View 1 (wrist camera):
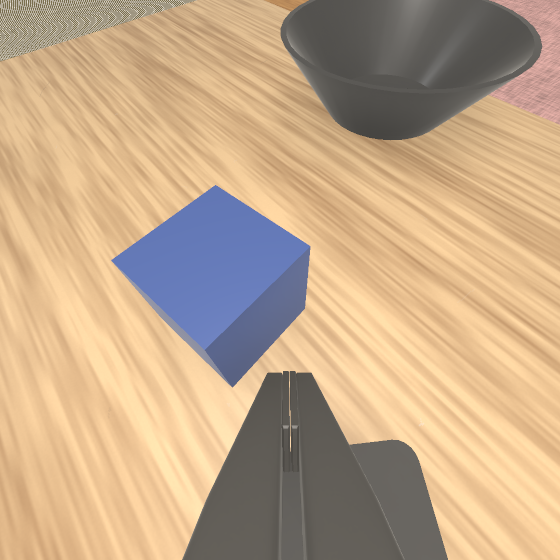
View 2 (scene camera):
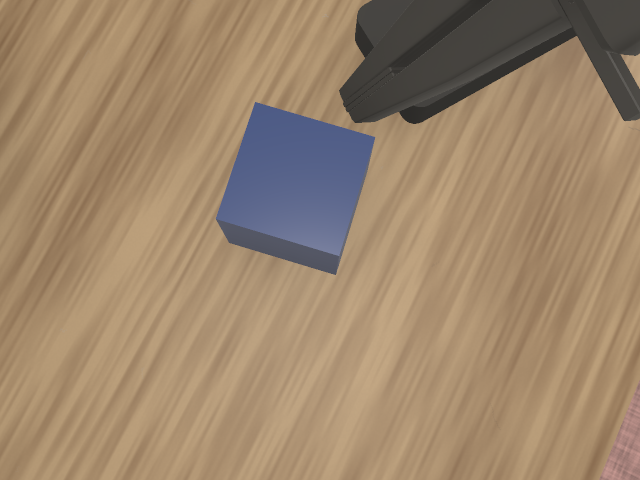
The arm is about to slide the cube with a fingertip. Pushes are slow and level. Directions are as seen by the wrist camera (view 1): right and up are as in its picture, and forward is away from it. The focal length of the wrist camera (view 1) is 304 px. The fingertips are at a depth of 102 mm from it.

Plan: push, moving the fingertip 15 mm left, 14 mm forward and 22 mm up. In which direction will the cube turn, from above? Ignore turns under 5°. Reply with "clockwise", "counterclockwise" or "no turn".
no turn
